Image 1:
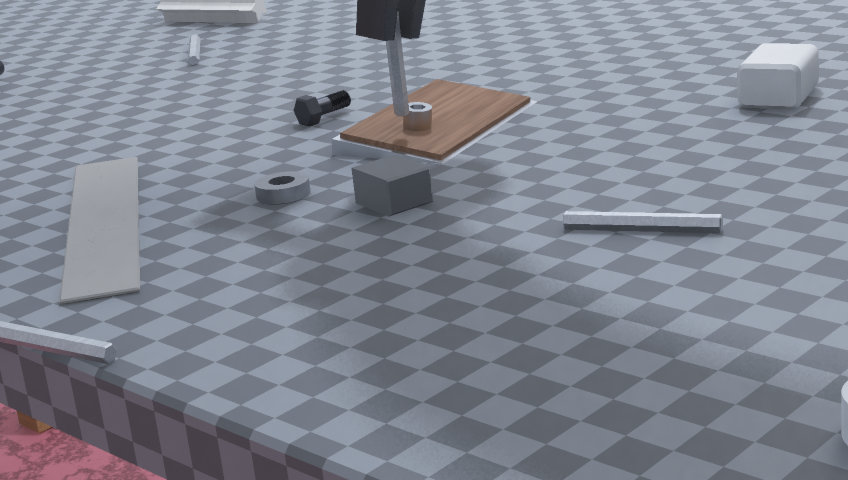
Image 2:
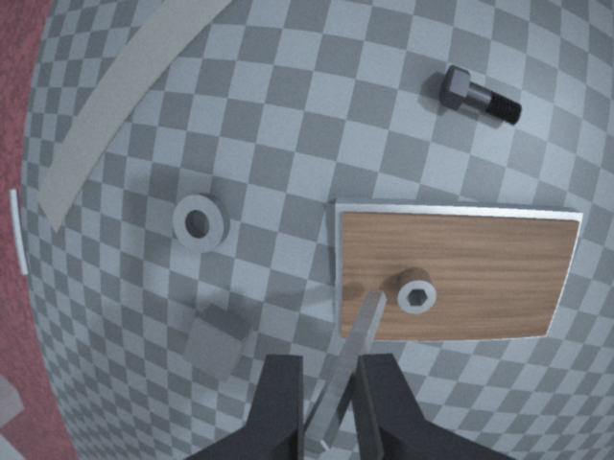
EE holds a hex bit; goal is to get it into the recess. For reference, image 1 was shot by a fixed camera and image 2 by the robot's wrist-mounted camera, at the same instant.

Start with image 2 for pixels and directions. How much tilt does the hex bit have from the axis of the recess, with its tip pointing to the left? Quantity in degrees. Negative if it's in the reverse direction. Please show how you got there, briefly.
Tip at (376, 296)
50 mm back along its center line: (320, 429)
If it were straight, that would be at (375, 439)
The difference has a component of 53.8 px to the left
At about 5.44 px/mm, that's 53.8 / 5.44 = 9.9 mm
Its tail end leans asin(9.9 / 50) = 11° that way, so its tip points to the right
So: -11
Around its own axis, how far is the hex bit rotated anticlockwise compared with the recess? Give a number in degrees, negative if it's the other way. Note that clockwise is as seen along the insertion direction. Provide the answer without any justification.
-4
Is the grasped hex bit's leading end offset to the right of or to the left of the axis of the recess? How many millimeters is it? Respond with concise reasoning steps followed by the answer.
Tip at (376, 296), recess at (417, 297)
Gap along the axis ≈ 0.7 mm
Pushed straight in, it lands at (376, 295)
Its miss has a component of 39.8 px to the left
Scale that way ≈ 3.24 px/mm
Offset = 39.8 / 3.24 = 12.3 mm
So: left, 12.3 mm
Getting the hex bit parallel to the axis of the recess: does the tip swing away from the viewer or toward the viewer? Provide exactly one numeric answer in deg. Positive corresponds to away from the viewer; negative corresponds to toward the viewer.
-3
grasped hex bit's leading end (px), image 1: (401, 113)
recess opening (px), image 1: (417, 106)
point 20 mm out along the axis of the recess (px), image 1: (418, 61)
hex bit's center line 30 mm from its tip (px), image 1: (394, 49)
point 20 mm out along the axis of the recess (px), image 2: (425, 339)
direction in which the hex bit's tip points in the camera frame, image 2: [0.38, -0.32, 0.87]
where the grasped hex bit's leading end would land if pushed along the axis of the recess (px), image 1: (401, 115)
